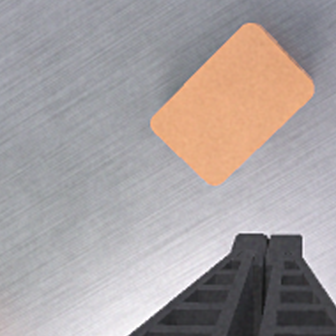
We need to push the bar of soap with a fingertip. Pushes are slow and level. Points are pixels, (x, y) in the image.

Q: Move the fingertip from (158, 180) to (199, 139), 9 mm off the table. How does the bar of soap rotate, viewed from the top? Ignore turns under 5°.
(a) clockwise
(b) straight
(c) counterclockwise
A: b
